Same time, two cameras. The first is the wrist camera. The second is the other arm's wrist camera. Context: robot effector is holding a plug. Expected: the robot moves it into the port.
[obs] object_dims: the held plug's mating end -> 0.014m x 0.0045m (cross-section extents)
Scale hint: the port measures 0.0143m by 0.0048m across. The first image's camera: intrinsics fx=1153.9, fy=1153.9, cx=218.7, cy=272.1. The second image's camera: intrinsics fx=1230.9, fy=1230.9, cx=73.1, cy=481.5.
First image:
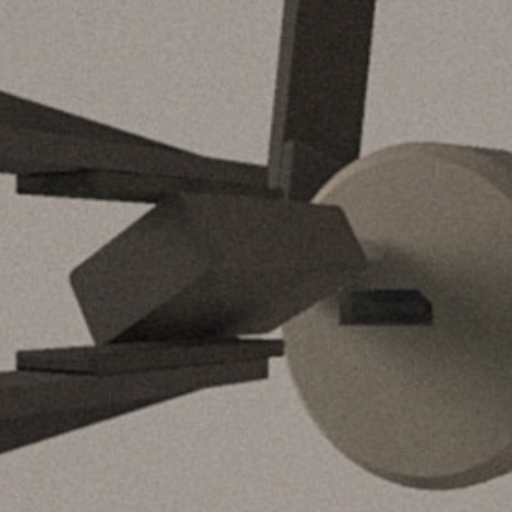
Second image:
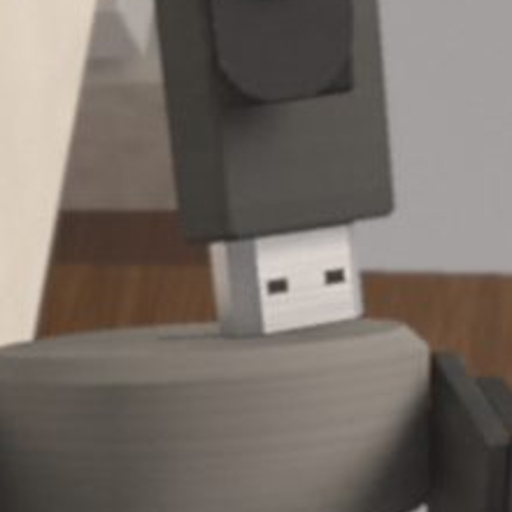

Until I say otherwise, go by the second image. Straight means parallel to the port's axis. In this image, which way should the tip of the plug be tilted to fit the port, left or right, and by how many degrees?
Left, 3 degrees
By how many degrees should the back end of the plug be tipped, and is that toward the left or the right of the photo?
3°, toward the right.
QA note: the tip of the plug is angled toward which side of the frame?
Right
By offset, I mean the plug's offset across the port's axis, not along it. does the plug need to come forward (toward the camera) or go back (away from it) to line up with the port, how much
back, 5 mm
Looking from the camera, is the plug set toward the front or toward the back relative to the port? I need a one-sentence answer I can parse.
It is set toward the front.
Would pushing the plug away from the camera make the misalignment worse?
No
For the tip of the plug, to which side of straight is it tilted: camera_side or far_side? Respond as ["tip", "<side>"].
["tip", "far_side"]
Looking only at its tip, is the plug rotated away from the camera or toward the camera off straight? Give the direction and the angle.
Away from the camera, 2°
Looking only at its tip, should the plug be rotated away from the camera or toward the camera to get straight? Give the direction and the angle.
Toward the camera, 2°
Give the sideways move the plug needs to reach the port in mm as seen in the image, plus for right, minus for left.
-7 mm
